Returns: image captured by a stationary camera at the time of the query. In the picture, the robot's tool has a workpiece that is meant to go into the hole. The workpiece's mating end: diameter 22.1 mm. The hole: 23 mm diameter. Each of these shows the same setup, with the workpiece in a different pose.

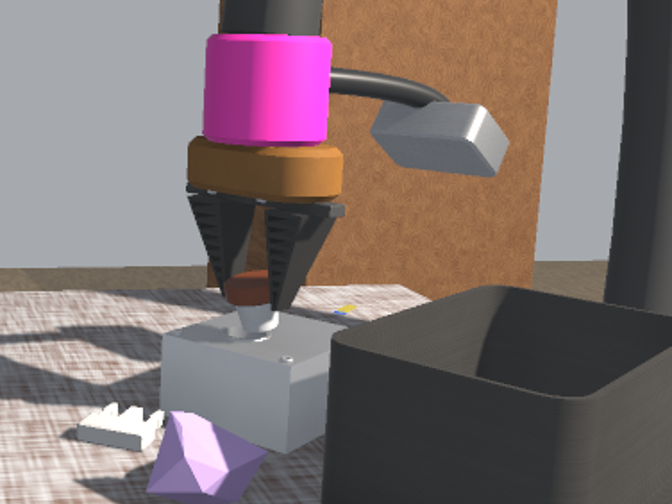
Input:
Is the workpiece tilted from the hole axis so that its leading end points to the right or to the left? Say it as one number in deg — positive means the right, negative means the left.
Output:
11
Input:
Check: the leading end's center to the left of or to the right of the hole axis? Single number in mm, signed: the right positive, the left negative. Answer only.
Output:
7.6
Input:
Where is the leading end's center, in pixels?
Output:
[260, 325]
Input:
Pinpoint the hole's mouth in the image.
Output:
[245, 332]

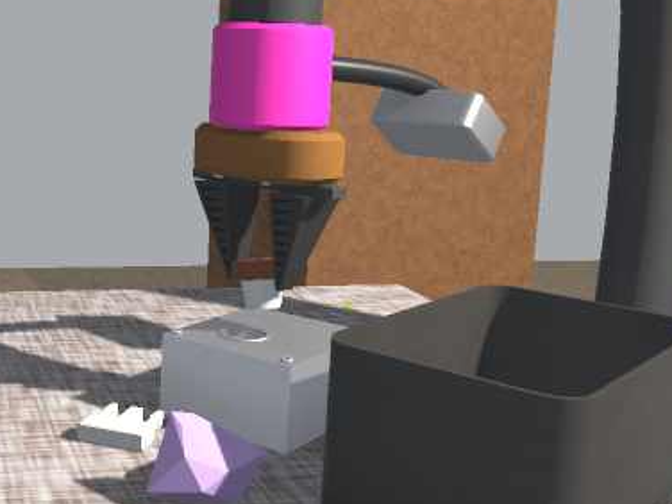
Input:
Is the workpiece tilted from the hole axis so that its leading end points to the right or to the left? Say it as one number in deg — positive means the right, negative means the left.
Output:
6
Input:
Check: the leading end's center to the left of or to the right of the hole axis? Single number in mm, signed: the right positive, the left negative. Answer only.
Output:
9.0
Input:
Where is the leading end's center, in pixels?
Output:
[263, 307]
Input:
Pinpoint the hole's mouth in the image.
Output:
[245, 332]

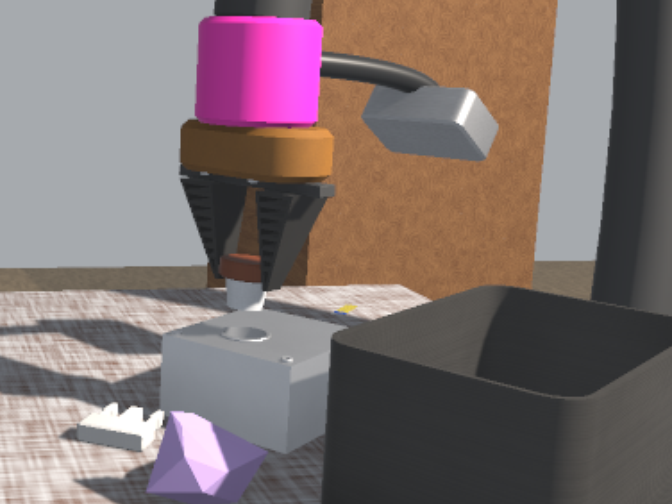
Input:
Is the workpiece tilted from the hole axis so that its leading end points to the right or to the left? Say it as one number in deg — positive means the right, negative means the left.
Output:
-4
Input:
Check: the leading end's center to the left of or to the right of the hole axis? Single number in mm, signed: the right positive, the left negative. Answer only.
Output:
-1.1
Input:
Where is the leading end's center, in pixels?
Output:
[244, 307]
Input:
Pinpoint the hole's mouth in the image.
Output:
[245, 332]

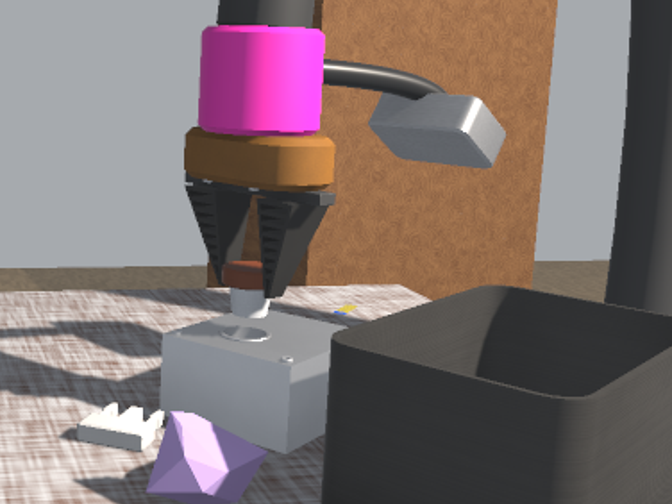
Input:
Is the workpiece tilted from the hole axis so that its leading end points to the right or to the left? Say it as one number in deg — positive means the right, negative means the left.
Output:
0
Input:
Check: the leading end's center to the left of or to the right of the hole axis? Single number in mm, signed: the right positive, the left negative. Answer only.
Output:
1.7
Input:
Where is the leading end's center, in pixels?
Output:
[249, 313]
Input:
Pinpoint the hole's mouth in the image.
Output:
[245, 332]

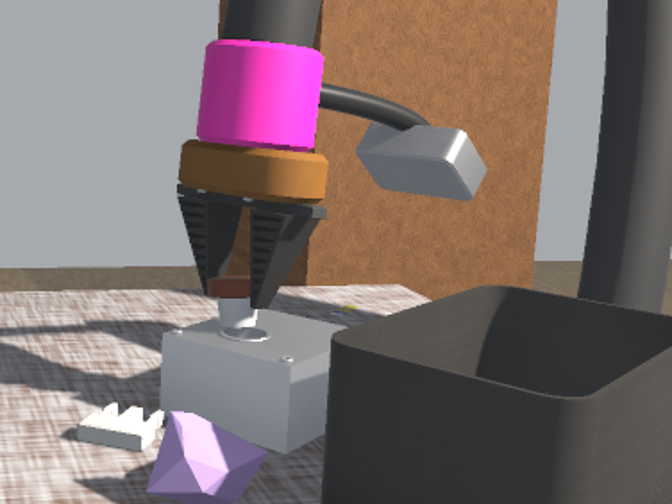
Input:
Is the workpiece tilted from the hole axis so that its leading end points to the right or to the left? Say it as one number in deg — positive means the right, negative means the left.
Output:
4
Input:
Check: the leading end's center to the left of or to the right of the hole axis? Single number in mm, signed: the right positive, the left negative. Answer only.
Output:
-3.9
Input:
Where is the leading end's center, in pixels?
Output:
[238, 325]
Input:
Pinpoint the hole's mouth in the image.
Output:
[245, 332]

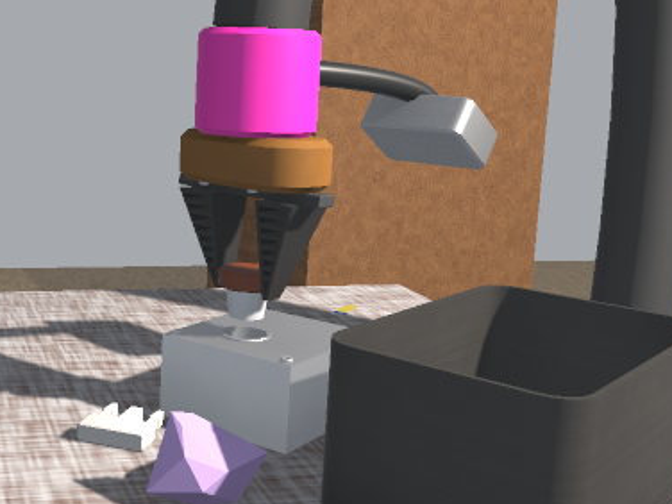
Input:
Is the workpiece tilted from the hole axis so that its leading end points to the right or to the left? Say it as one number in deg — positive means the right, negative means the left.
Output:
0
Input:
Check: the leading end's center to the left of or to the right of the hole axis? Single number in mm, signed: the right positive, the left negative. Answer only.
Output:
0.0
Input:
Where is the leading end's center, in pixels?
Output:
[246, 315]
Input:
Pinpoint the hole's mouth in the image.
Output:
[245, 332]

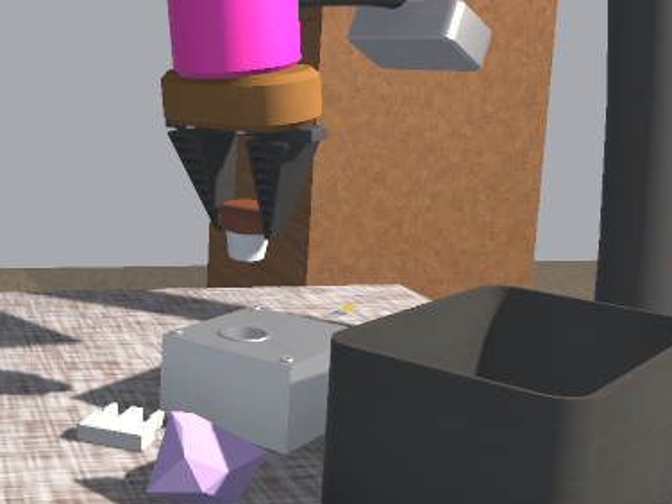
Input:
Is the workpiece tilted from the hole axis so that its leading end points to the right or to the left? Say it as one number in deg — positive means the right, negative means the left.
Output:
-1
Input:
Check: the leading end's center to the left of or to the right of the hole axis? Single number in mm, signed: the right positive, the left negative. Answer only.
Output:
-1.5
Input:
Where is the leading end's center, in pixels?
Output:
[246, 255]
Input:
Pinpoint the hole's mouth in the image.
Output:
[245, 332]

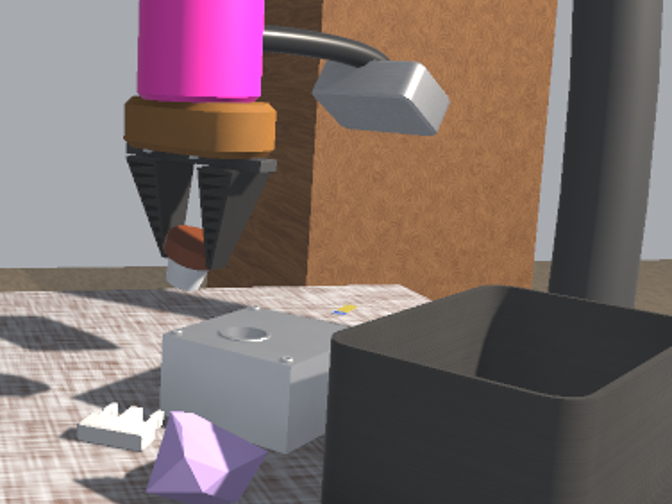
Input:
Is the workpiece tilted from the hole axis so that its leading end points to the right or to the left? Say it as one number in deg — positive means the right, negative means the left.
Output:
-15
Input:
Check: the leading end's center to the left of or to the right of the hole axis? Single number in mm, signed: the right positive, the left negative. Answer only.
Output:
-34.1
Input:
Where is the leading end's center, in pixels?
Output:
[182, 281]
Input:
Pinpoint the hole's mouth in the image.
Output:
[245, 332]
